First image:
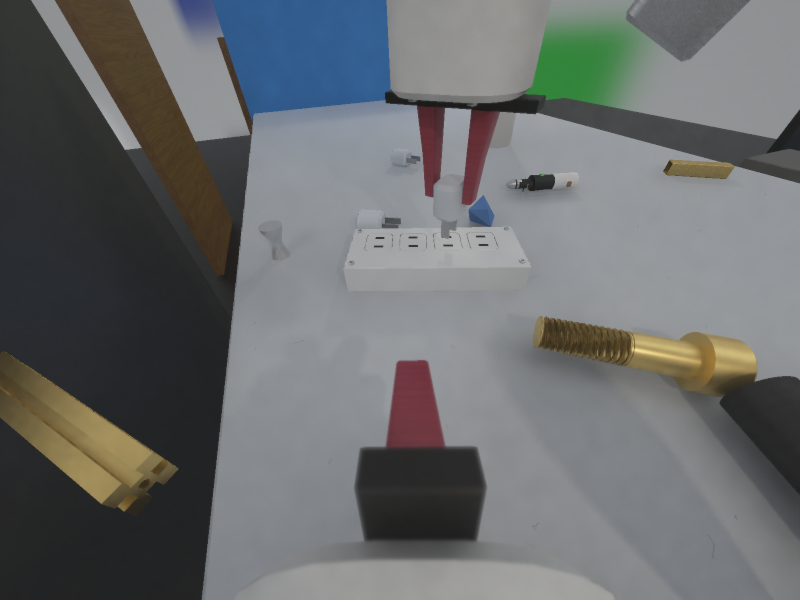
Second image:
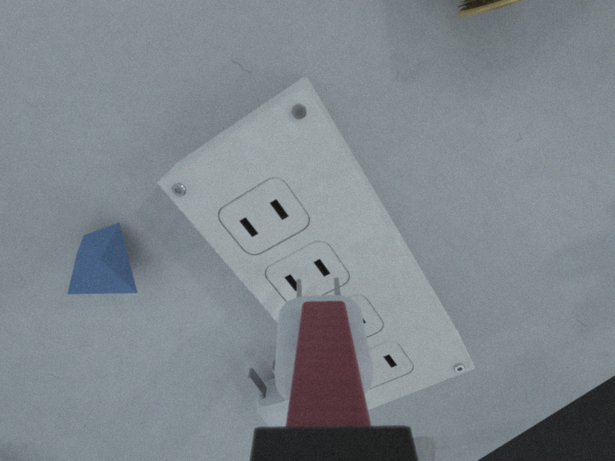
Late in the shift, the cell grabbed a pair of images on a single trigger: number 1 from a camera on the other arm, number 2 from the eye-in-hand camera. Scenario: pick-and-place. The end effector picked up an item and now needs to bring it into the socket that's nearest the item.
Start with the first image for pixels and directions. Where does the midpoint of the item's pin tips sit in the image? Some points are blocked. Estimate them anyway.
(448, 233)
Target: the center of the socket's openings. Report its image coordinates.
(447, 241)
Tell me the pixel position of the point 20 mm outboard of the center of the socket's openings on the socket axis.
(449, 218)
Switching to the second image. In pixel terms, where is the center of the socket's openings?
(307, 275)
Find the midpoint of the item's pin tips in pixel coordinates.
(317, 285)
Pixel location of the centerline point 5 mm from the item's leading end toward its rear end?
(318, 294)
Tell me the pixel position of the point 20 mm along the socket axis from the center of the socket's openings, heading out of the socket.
(306, 311)
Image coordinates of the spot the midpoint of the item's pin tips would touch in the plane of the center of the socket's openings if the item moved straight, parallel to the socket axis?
(317, 270)
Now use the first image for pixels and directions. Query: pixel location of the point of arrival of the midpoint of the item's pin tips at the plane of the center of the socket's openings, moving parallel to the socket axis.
(447, 244)
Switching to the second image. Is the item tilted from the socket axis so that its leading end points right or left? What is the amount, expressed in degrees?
2 degrees left
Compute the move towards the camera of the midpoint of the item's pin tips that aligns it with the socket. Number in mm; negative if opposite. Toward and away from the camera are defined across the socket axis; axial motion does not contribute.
-2.3
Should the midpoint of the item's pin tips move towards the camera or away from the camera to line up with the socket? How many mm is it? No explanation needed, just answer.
2.3 mm away
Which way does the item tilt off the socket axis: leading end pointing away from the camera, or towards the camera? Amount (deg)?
1 degree towards
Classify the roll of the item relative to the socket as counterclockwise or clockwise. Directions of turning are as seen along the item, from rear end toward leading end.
Clockwise
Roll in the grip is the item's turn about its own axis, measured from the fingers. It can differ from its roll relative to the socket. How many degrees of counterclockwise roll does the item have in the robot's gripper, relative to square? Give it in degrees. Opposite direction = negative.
0
